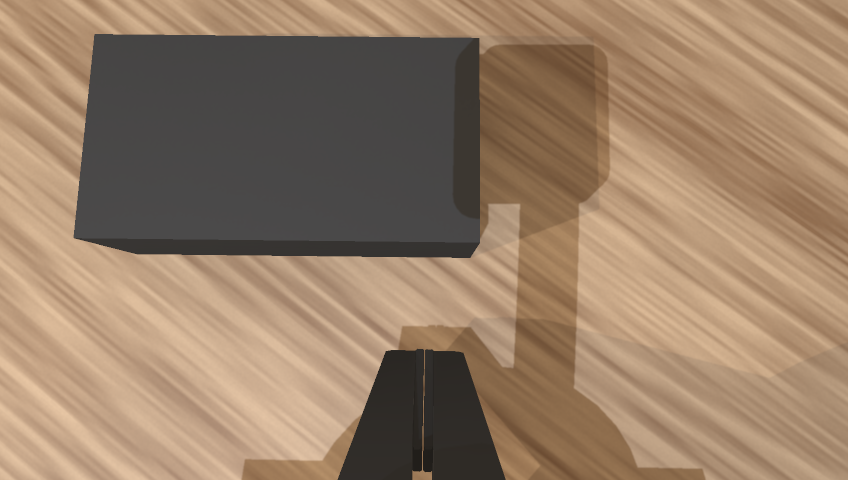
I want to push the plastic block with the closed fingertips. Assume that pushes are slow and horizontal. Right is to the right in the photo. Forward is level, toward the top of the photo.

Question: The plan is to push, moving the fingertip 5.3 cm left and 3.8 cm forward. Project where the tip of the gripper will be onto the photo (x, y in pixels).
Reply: (198, 198)

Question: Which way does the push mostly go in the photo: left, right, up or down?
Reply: left

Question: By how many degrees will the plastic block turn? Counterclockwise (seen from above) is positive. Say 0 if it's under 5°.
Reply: -18

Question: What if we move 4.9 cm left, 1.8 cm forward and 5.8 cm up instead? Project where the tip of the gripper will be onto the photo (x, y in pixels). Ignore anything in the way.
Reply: (51, 247)

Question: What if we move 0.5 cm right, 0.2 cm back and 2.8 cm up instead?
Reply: (451, 378)
